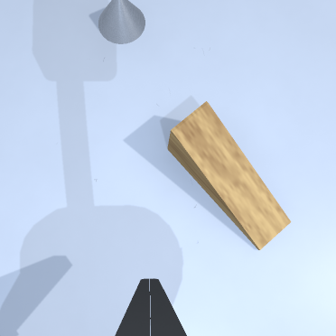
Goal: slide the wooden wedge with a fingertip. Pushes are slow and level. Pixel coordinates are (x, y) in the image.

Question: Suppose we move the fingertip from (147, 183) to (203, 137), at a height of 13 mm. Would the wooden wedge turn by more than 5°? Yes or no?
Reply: Yes
